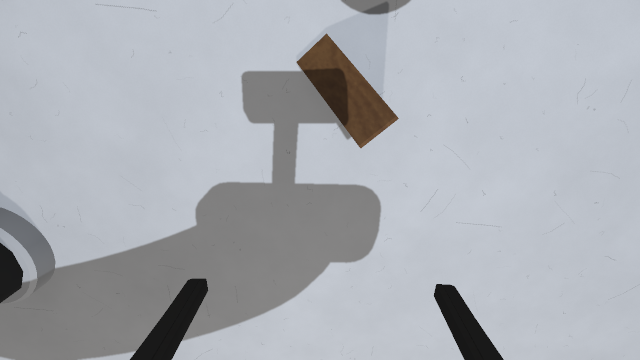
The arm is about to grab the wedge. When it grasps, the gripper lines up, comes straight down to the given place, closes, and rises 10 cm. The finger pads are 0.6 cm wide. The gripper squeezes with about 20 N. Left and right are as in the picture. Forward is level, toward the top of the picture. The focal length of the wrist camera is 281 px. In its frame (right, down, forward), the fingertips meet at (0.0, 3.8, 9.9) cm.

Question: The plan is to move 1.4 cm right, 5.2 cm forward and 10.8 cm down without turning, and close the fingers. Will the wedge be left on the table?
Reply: No.

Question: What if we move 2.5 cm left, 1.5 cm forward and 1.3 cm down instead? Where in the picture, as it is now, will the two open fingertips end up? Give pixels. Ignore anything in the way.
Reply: (151, 226) and (362, 231)

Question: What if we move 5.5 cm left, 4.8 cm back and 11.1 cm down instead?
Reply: (202, 231) and (304, 233)
